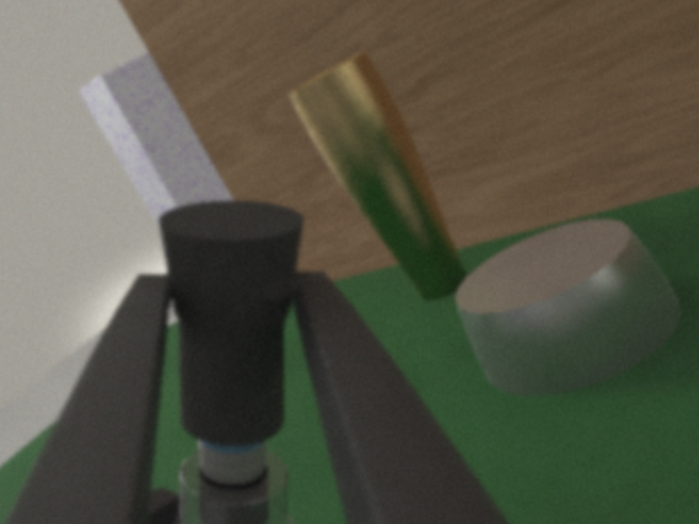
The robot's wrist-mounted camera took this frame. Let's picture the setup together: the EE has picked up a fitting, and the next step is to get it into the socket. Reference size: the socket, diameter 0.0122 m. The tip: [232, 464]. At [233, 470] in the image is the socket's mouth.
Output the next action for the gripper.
It's lined up and straight, so push it straight in.
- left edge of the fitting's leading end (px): [200, 464]
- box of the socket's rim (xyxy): [199, 451, 268, 491]
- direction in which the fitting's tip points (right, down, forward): [0.02, 0.97, 0.25]
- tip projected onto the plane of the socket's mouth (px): [232, 470]
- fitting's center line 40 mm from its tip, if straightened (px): [231, 245]
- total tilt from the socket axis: 0°
